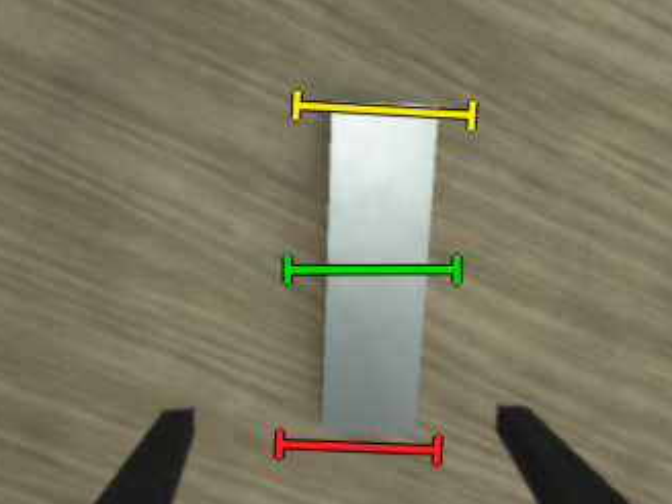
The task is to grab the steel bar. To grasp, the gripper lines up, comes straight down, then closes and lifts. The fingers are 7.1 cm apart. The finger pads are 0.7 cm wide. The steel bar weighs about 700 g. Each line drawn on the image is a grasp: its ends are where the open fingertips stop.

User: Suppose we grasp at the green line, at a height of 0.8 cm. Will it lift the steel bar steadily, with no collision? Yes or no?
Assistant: Yes
